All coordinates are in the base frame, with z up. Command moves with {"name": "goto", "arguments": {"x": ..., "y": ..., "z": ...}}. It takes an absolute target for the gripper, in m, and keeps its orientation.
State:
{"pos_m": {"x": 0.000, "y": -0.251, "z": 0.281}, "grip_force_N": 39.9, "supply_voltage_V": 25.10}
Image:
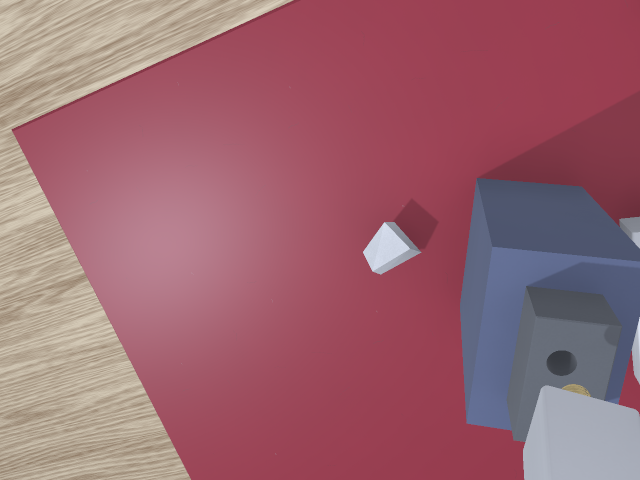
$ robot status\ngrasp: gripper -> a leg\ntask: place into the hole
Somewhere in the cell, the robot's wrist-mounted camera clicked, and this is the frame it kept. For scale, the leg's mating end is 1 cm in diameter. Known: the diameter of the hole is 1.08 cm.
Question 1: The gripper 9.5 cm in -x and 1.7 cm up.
{"name": "goto", "arguments": {"x": -0.095, "y": -0.251, "z": 0.298}}
